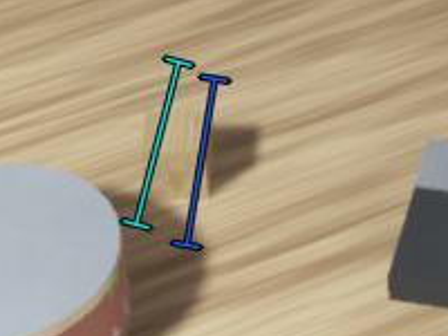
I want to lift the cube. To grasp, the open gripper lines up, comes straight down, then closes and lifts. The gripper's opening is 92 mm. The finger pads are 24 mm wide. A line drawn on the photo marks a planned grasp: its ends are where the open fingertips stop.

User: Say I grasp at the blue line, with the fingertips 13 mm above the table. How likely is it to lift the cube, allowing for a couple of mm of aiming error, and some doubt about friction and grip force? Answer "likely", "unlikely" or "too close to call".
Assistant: likely
